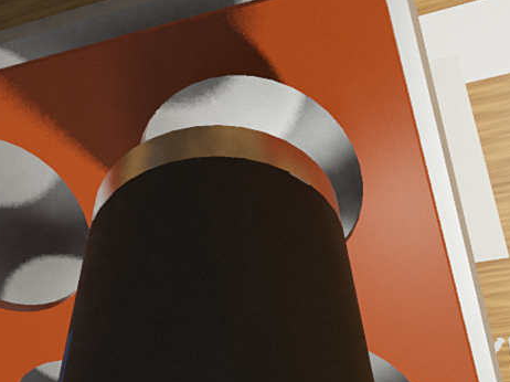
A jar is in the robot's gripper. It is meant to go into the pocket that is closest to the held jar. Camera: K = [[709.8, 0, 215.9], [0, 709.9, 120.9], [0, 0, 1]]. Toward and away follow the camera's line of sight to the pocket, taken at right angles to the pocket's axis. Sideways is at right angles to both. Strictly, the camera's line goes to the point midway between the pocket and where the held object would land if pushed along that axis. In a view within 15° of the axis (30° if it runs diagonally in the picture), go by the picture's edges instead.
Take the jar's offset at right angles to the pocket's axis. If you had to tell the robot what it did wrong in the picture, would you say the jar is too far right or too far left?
I'd say it's too far left.
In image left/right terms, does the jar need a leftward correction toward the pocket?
No
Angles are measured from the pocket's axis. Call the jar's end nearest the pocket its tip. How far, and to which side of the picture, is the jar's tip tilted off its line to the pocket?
18° to the left
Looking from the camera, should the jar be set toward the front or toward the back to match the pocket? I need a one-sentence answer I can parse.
It should be set toward the back.
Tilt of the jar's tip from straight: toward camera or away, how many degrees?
Toward, 7°
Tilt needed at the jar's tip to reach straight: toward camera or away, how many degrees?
Away, 7°
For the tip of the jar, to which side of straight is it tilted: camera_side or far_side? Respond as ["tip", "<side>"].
["tip", "camera_side"]
